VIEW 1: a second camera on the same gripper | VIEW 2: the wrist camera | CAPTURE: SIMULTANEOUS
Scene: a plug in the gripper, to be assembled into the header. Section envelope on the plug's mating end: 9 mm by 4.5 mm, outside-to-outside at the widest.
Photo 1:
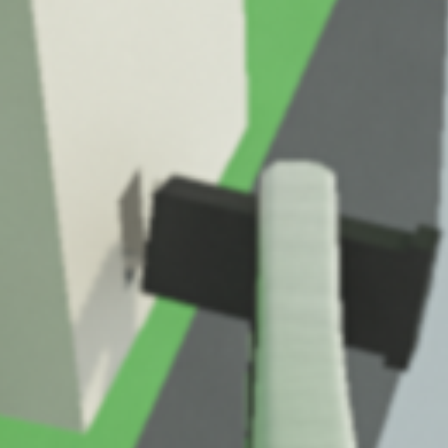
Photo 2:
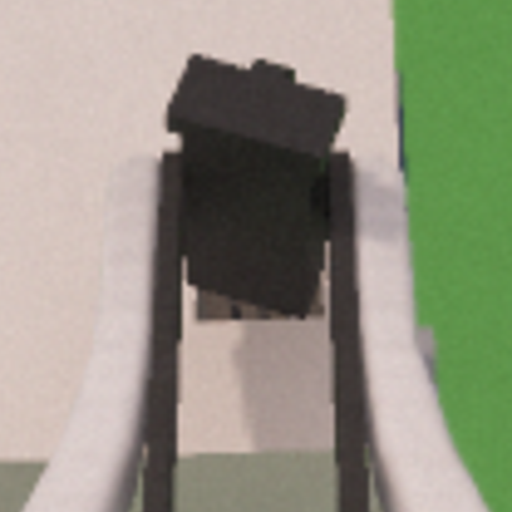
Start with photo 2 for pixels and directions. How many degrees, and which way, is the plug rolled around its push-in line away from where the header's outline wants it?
19° clockwise.
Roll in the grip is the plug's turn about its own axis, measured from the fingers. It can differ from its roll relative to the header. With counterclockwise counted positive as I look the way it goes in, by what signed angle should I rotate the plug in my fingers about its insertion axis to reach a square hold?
19°
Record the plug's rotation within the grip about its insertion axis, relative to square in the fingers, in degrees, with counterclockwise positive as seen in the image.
-19°
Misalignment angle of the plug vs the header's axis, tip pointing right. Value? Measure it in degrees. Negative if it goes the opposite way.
-5
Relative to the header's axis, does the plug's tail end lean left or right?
Right
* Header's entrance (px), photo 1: (132,228)
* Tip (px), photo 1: (153,232)
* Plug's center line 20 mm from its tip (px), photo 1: (394,293)
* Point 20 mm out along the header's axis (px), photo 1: (373,272)
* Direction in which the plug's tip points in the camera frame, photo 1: [-0.96, -0.24, 0.16]
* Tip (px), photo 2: (256,279)
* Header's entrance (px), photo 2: (259,290)
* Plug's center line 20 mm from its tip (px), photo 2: (256,126)
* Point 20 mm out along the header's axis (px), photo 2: (233,141)
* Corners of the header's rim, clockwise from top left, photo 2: (196,264), (322,258), (323,317), (195,322)
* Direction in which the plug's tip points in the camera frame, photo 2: [0.00, 0.54, 0.84]
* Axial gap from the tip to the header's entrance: 2 mm
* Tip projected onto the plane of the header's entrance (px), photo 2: (258,291)
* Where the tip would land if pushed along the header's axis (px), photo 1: (132,228)
